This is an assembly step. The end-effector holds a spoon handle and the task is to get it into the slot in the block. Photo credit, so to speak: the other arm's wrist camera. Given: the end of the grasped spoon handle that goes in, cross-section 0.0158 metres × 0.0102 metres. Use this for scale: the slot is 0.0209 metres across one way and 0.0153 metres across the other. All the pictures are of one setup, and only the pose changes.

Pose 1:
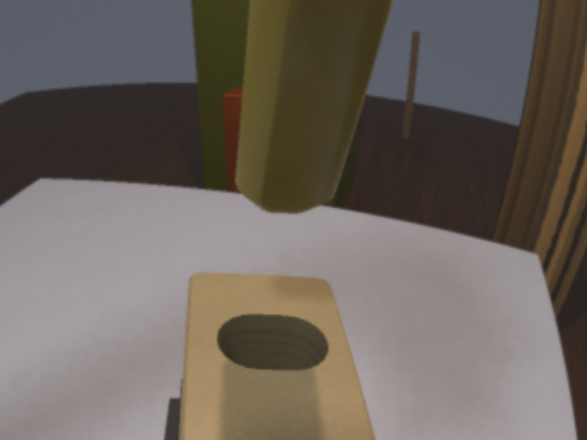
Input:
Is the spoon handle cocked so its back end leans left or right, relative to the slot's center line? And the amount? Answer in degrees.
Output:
Right, 3°
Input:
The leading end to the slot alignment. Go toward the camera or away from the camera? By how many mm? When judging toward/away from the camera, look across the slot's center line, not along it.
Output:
Toward, 5.5 mm
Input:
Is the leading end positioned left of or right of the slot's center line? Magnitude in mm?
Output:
Left, 2.1 mm
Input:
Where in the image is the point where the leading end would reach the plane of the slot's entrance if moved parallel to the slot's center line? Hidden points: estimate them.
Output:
[265, 320]
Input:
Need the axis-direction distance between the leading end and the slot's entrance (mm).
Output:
25.6 mm

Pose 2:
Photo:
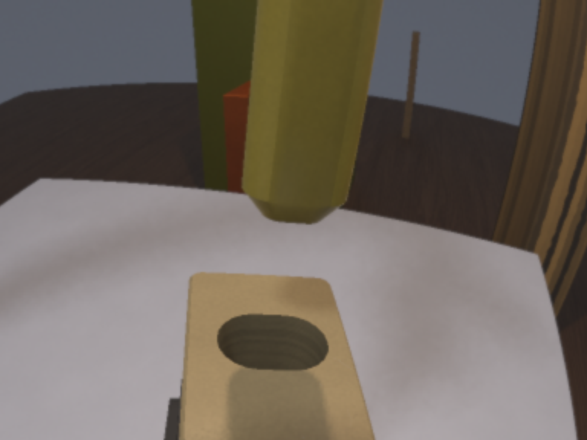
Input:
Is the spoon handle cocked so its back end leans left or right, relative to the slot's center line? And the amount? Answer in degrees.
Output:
0°
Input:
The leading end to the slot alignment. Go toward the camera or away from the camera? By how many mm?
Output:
Toward, 0.3 mm
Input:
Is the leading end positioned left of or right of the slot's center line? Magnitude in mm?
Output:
Left, 0.4 mm
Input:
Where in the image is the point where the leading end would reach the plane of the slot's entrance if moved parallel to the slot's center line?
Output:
[271, 339]
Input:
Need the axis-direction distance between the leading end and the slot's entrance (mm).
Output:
25.8 mm

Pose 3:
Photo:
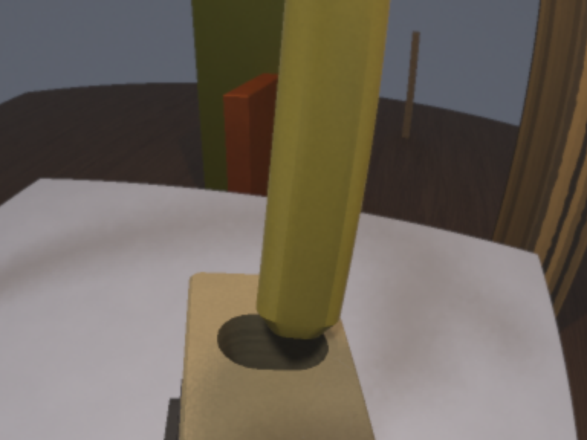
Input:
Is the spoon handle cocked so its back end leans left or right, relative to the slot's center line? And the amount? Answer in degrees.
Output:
Left, 2°
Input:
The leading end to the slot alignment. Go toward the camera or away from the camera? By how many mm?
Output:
Toward, 3.5 mm
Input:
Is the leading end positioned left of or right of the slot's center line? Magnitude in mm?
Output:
Right, 3.7 mm
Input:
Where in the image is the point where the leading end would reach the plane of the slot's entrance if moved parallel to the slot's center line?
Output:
[294, 332]
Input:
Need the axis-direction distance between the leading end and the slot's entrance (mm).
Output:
0.7 mm

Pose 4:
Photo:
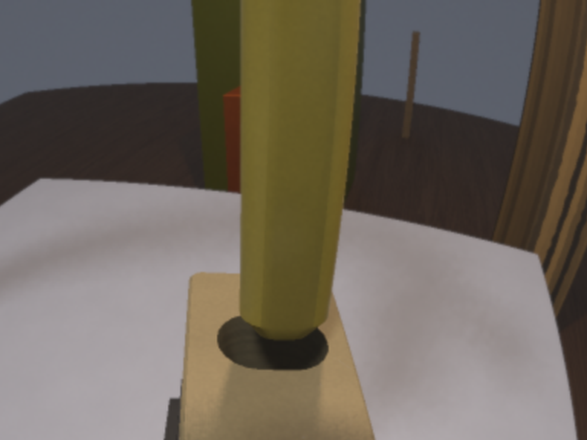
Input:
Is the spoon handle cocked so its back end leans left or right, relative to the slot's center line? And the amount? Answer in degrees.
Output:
Left, 5°
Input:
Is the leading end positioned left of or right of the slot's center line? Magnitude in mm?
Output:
Right, 1.3 mm
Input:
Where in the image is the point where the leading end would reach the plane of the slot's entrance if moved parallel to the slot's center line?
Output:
[280, 341]
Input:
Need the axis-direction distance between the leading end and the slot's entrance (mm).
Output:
2.9 mm
